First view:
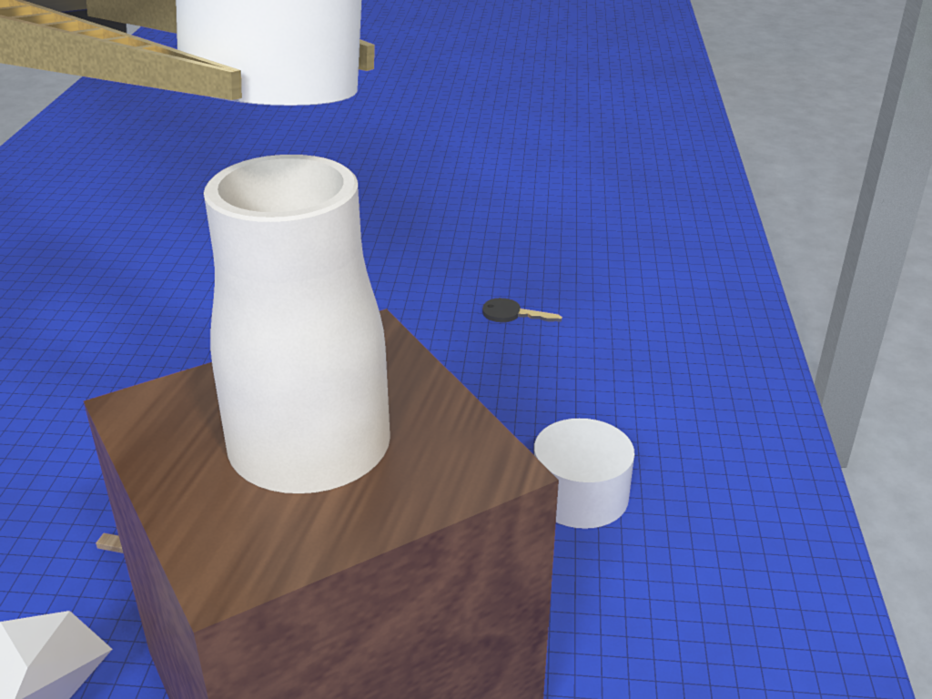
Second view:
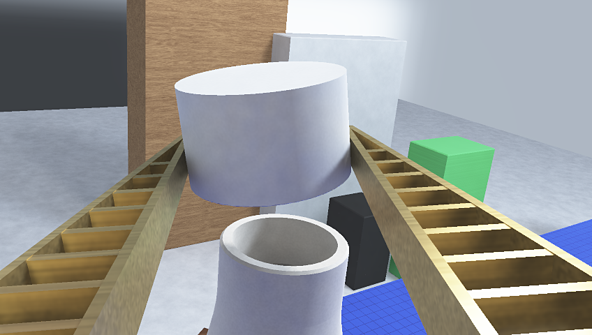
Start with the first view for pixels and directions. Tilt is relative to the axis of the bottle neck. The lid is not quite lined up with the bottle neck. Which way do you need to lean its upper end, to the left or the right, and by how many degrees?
To the left, 7°
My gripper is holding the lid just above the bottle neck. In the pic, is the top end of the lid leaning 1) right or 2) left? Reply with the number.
1
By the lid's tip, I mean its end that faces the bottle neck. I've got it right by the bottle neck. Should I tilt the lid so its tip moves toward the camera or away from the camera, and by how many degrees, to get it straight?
Tip away from the camera, 7°
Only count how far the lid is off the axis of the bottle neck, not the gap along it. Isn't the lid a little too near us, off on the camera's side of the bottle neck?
No
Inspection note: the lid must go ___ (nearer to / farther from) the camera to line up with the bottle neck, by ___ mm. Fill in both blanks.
Nearer to, 10 mm
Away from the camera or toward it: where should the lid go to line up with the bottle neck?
Toward it
